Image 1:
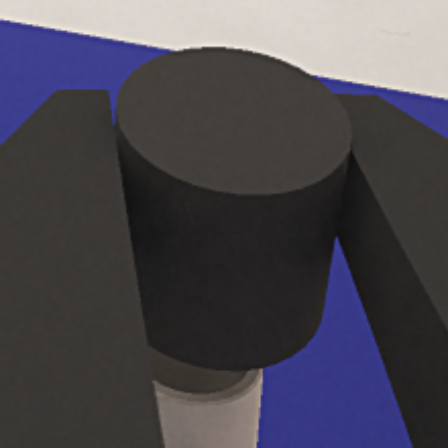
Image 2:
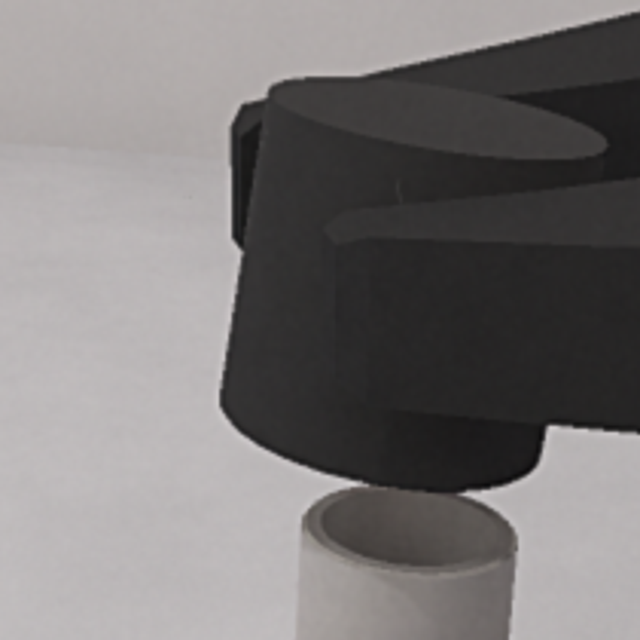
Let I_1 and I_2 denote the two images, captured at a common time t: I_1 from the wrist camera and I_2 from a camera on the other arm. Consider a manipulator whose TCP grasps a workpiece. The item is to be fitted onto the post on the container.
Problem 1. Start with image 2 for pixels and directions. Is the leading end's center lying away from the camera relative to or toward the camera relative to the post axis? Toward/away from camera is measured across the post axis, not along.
away
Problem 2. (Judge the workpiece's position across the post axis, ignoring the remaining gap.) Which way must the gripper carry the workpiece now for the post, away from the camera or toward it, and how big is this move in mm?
Toward the camera, 1.1 mm.
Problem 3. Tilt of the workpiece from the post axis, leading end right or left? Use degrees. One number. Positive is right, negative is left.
-6
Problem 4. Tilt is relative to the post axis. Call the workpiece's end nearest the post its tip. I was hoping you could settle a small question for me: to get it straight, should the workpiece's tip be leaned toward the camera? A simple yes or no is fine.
No
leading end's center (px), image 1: (212, 286)
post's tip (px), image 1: (190, 350)
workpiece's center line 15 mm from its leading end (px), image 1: (229, 138)
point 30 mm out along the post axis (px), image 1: (212, 17)
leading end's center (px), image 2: (377, 428)
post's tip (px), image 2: (408, 526)
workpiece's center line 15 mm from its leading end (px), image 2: (427, 157)
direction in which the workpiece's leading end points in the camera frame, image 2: [-0.12, 0.95, 0.30]
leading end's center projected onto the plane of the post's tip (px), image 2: (371, 514)
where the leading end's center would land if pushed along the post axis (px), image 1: (209, 337)
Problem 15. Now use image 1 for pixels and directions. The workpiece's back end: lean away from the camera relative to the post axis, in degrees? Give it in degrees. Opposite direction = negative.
-7
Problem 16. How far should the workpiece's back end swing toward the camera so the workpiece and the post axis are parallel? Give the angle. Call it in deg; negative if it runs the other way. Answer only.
-7
